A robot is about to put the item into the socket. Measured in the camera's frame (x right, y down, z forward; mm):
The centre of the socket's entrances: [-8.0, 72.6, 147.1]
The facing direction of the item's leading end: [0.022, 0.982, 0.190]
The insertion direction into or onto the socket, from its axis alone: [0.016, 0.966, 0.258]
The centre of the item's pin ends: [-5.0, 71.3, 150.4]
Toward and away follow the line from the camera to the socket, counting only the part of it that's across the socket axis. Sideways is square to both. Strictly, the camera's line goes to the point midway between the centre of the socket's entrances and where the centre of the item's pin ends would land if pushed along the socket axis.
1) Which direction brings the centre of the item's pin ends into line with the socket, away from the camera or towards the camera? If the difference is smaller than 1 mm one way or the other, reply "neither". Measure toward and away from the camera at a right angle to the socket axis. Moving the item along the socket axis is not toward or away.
towards

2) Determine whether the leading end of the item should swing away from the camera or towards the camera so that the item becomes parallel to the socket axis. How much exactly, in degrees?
away, 4.0°

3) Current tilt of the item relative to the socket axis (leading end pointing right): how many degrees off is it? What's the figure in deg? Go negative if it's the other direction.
0.1

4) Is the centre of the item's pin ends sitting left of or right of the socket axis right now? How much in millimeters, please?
right, 3.2 mm
